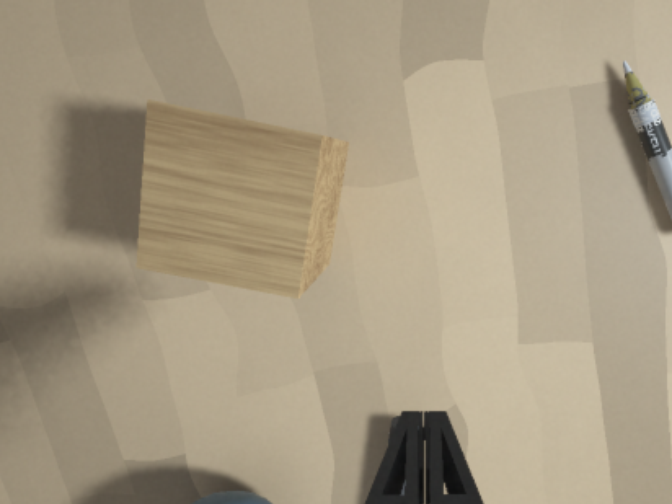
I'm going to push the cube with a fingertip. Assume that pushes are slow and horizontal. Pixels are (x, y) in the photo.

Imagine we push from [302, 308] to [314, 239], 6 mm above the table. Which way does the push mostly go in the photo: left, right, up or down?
up

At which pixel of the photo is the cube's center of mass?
[255, 197]

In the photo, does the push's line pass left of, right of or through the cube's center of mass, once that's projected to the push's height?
Right of it

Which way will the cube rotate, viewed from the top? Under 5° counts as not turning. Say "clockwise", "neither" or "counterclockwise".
counterclockwise
